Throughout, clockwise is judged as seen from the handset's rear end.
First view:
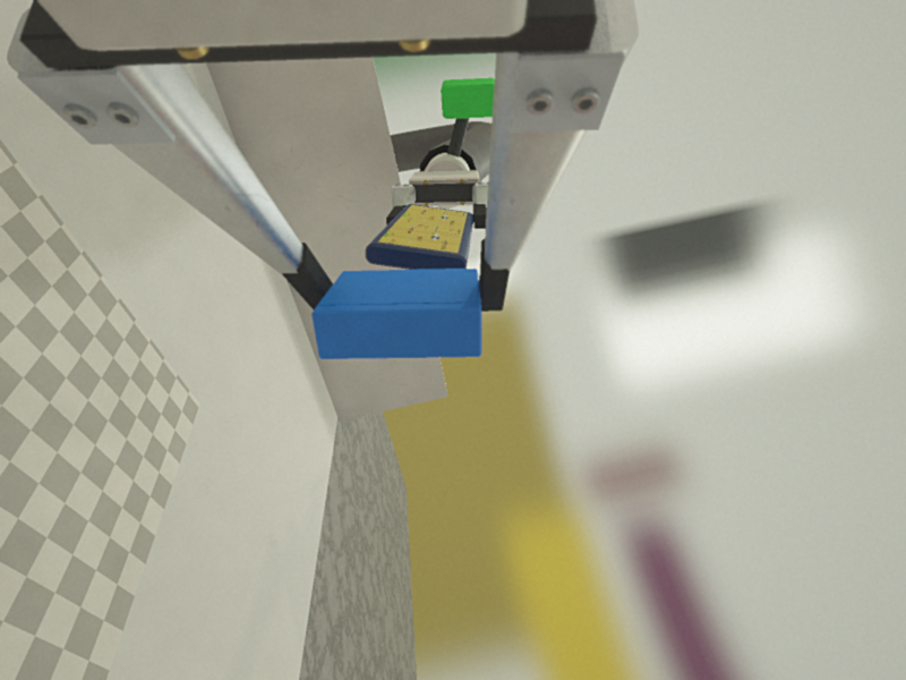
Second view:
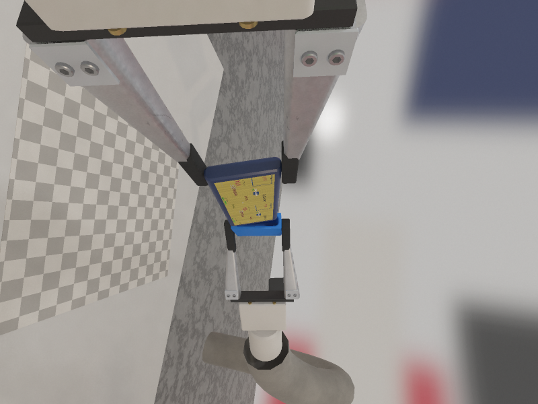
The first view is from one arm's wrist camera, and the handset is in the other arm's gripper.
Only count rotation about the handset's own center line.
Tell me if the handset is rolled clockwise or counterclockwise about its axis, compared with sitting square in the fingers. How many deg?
Counterclockwise, 8.6 degrees
